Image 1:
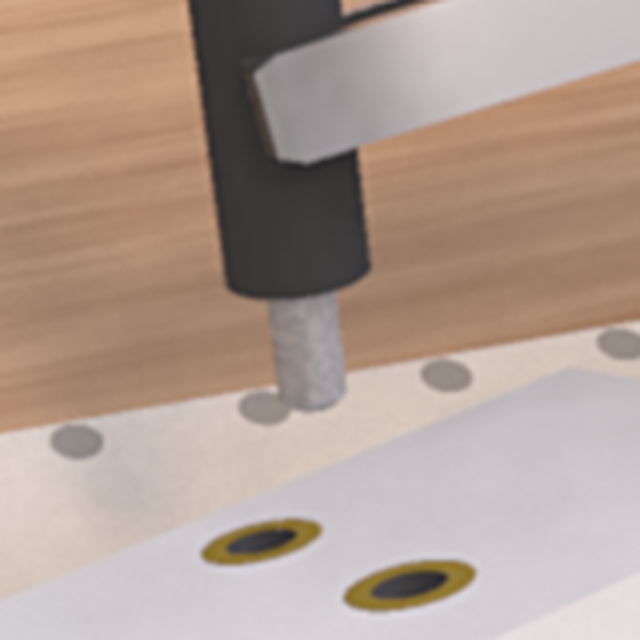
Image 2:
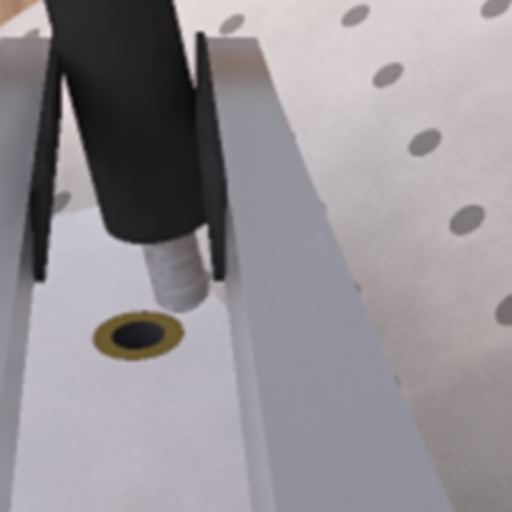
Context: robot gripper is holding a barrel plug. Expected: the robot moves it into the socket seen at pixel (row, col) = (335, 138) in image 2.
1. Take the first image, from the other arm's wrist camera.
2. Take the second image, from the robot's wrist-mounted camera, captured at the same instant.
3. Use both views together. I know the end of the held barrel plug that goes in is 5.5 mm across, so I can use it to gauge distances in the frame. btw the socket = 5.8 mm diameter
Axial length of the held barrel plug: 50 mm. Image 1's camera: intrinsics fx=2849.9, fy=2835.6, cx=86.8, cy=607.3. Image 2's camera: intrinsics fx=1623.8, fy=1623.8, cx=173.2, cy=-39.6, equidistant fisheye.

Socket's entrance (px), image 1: (261, 542)
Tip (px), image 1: (313, 403)
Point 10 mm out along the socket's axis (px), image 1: (233, 423)
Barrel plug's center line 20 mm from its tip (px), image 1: (284, 164)
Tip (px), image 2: (184, 301)
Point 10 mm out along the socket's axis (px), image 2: (129, 254)
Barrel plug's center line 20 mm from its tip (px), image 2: (141, 131)
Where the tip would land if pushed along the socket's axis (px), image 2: (190, 369)
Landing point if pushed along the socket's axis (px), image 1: (335, 499)

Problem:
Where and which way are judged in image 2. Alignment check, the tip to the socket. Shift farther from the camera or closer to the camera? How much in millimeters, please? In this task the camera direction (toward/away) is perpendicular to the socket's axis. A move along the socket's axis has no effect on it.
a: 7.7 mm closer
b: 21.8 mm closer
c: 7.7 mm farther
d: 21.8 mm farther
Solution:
c

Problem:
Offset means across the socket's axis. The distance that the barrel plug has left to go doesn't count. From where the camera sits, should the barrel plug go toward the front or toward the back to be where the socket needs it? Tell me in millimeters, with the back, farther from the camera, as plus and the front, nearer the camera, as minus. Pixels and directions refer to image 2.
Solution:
+7.7 mm

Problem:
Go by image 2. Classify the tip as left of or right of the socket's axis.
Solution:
Right

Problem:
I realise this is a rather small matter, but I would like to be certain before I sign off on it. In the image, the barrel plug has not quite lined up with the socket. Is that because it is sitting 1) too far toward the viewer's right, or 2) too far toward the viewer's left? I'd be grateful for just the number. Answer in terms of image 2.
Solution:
1

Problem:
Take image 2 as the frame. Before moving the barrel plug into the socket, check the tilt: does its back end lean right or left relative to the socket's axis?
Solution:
Left

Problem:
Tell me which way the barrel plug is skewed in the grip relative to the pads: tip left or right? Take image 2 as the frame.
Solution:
Right

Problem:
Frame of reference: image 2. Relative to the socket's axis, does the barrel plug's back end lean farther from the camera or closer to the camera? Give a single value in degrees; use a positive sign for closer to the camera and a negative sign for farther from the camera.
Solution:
+4

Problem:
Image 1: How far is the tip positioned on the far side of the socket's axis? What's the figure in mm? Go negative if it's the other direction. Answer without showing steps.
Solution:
+6.5

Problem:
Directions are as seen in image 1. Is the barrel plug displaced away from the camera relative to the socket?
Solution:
Yes
